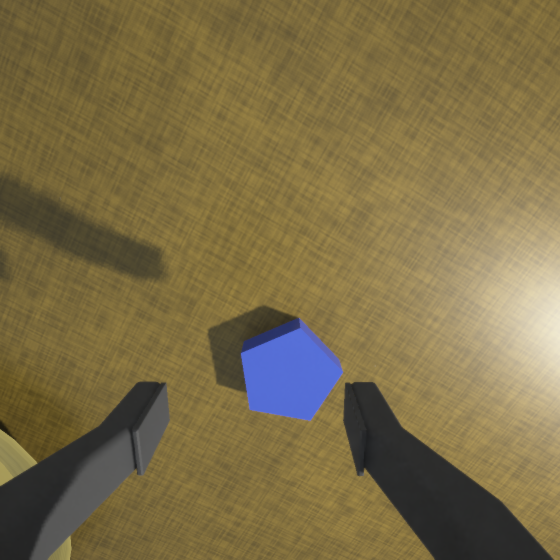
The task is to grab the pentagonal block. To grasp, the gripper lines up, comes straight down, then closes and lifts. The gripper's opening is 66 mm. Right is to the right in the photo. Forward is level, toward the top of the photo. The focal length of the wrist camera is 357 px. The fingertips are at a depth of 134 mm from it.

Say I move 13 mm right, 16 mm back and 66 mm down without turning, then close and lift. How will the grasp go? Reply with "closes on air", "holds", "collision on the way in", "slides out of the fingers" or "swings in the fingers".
holds
